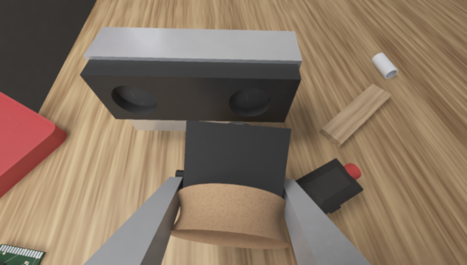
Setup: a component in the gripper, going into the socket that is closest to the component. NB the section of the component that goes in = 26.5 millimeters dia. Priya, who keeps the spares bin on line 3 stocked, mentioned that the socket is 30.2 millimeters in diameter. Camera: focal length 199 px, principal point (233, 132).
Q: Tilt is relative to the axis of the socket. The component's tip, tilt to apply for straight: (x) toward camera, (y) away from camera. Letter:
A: x
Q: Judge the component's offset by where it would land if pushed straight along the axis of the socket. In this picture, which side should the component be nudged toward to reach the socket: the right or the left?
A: It should be nudged toward the right.
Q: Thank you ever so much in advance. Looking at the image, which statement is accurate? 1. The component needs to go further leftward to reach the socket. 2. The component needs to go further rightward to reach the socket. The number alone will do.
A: 2
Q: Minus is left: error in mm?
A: -8 mm
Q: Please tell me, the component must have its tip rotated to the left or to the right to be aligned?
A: To the left.
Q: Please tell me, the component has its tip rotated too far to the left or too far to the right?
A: Too far to the right.
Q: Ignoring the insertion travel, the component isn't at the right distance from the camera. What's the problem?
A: It's too far from the camera.
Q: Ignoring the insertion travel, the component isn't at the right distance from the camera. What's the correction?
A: Bring it closer to the camera.
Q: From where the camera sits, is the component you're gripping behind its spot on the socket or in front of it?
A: Behind
